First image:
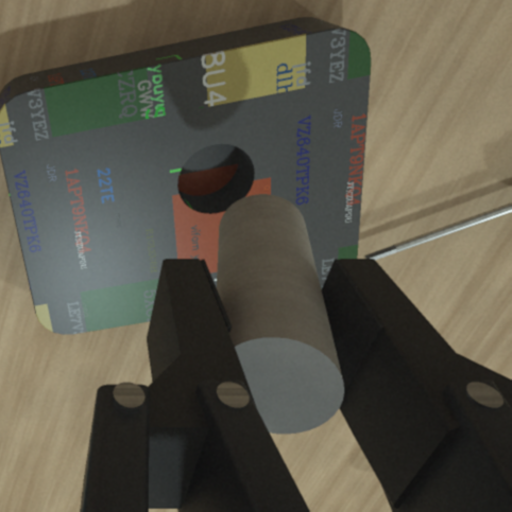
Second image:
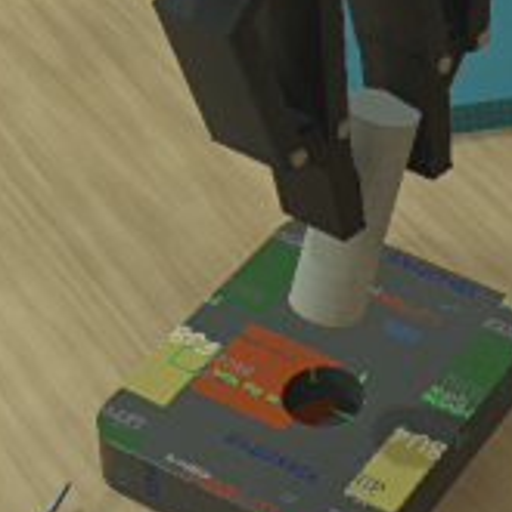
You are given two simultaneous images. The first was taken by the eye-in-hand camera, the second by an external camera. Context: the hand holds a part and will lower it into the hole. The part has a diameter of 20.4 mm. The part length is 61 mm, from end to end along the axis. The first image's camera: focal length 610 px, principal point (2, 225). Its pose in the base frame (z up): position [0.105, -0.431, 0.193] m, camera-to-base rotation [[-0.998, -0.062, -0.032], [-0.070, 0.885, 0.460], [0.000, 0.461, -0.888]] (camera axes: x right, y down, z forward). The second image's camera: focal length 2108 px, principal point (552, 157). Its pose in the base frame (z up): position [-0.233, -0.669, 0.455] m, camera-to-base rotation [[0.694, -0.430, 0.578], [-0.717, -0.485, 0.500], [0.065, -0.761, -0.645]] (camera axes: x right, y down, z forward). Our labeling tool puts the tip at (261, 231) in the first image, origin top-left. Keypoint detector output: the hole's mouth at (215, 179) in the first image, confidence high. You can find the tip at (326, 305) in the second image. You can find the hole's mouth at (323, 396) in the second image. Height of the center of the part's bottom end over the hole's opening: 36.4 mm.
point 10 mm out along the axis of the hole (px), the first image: (226, 193)
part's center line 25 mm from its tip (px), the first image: (265, 280)
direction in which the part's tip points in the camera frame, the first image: [0.32, -0.43, 0.85]
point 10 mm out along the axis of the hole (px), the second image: (322, 371)
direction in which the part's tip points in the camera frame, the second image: [-0.28, 0.86, 0.42]
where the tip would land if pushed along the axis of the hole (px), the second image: (326, 398)
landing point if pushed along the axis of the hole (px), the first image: (216, 175)
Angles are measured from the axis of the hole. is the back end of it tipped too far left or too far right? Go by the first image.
left
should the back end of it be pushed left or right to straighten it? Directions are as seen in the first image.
right
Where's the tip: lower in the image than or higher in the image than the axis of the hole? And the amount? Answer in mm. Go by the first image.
1.4 mm higher
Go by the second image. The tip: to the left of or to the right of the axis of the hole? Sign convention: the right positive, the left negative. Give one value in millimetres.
1.0
